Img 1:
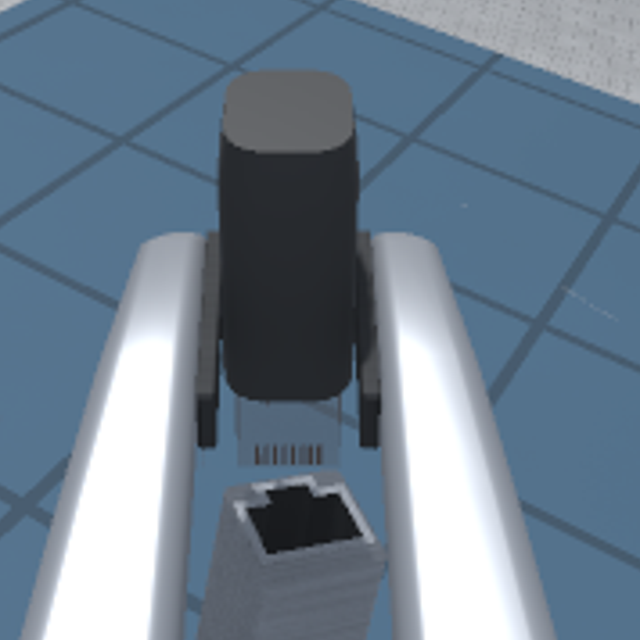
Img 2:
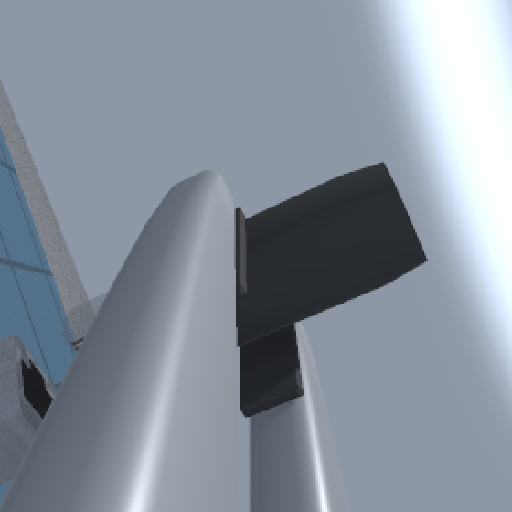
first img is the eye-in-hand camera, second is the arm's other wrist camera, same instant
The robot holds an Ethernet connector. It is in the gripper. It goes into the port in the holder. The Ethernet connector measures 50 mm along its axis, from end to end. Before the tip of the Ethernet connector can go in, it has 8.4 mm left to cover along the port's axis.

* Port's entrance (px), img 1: [304, 522]
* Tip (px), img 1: [288, 443]
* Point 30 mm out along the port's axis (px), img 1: [351, 311]
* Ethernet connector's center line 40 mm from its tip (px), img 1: [288, 183]
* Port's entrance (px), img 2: [40, 398]
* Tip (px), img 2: [86, 351]
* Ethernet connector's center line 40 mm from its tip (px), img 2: [337, 240]
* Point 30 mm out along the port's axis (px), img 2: [233, 329]
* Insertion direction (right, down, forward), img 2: [-0.94, 0.34, 0.01]
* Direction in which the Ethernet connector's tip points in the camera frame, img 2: [-0.89, 0.39, 0.24]
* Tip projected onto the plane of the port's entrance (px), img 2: [32, 370]
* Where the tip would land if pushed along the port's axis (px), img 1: [276, 500]

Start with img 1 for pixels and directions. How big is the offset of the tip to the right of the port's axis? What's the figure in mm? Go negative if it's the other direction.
-4

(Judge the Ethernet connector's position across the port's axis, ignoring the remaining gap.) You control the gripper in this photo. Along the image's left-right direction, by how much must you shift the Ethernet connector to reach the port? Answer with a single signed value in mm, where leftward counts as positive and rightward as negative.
-4 mm

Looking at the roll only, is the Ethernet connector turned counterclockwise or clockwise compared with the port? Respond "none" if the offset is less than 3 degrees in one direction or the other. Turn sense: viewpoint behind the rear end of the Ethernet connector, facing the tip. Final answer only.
Clockwise

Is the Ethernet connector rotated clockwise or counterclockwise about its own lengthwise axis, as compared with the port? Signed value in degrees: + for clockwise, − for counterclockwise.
22

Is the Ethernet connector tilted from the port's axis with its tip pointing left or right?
Right

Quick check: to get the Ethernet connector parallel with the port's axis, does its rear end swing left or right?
Right

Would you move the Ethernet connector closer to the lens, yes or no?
Yes

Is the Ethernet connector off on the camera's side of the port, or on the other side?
the other side

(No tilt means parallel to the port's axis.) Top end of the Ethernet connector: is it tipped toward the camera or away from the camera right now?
toward

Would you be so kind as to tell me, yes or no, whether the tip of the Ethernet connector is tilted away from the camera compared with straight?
Yes

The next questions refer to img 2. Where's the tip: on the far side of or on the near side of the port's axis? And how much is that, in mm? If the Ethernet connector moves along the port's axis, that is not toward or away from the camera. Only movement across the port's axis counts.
Far side, 1 mm
